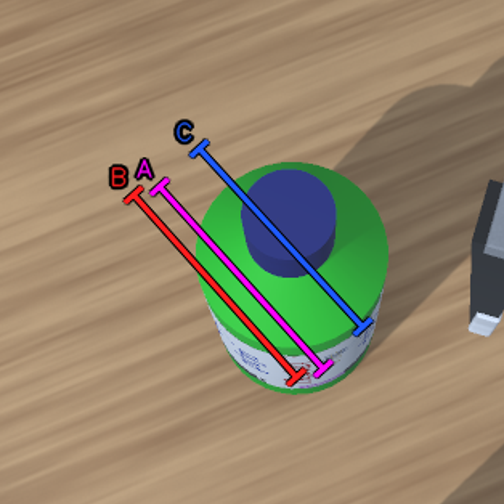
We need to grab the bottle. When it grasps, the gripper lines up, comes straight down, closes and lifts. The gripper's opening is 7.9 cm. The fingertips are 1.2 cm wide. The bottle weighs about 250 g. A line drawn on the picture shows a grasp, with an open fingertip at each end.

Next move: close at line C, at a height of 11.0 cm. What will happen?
It's held firmly, and lifts cleanly.
